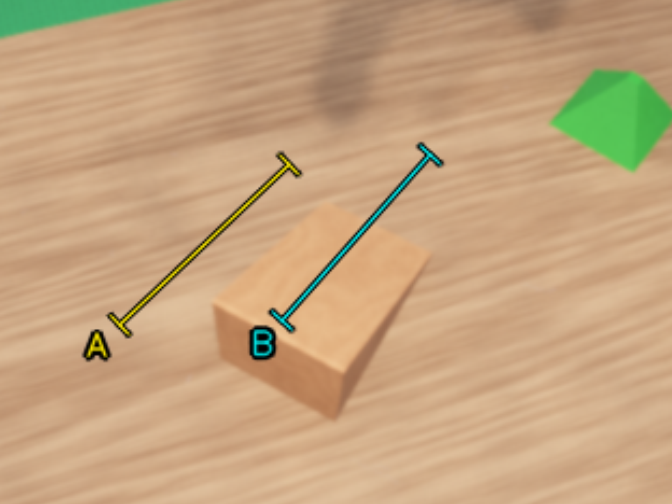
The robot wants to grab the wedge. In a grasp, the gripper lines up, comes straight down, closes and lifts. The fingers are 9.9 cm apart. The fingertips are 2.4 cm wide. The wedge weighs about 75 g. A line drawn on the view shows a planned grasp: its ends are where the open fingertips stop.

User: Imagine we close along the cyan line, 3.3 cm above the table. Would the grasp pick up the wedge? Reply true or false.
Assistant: false
